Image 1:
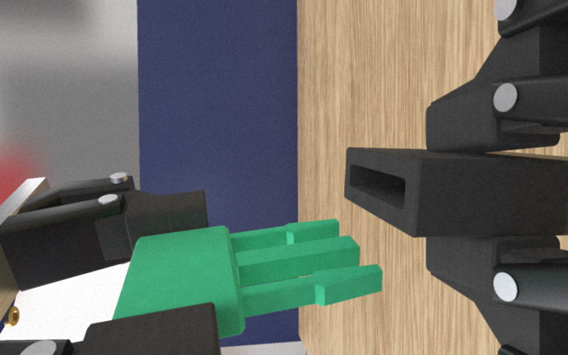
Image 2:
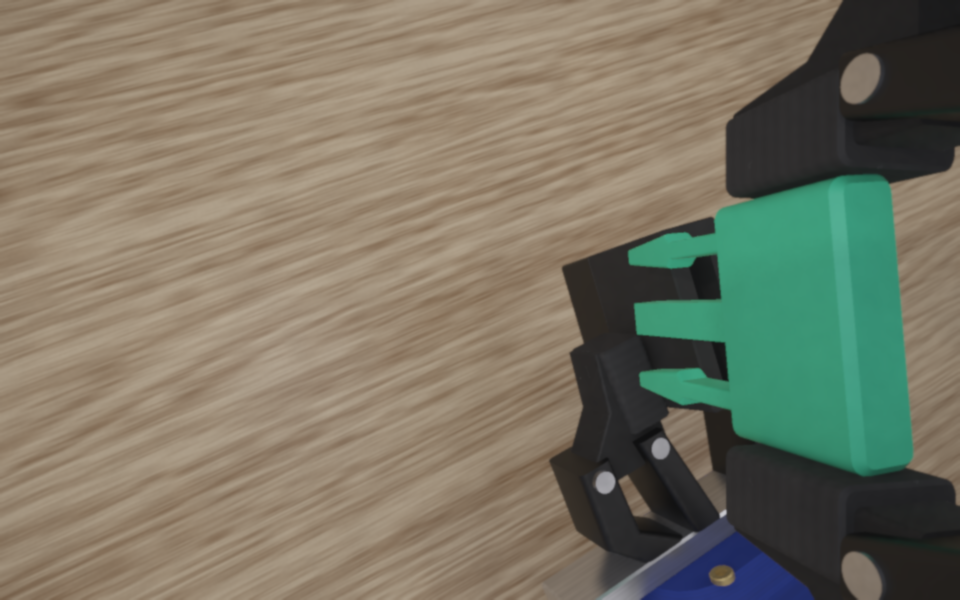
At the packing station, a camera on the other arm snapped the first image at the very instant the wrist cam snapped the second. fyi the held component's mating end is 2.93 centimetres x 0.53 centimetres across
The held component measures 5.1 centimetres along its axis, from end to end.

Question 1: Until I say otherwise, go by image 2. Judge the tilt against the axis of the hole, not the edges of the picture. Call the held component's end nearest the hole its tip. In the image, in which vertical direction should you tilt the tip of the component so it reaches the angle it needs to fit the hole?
Down
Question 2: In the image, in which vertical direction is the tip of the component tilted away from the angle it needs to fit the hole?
Up
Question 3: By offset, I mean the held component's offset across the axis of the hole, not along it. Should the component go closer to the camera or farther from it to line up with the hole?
Farther
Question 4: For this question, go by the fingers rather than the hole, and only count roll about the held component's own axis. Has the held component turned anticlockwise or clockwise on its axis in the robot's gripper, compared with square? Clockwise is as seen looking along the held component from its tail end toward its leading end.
Anticlockwise
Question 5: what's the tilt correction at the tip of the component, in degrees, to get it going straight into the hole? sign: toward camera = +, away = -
+6°
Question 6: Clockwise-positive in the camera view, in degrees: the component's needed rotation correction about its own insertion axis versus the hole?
-10°
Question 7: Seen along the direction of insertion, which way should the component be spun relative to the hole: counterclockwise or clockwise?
It should be spun counterclockwise.
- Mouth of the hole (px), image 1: [372, 182]
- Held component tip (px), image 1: [355, 250]
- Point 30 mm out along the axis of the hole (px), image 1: [236, 181]
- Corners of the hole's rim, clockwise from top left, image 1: [350, 163], [406, 178], [403, 210], [349, 185]
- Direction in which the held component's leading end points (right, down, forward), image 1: [0.97, -0.12, 0.19]
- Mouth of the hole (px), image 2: [715, 312]
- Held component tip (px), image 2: [646, 317]
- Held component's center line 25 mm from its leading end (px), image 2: [728, 320]
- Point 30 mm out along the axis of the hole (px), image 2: [846, 296]
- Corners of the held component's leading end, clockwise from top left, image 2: [628, 250], [653, 247], [665, 383], [640, 387]
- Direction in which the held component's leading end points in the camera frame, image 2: [-0.22, 0.00, 0.98]
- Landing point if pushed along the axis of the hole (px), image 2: [642, 318]
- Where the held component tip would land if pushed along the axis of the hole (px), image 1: [361, 250]
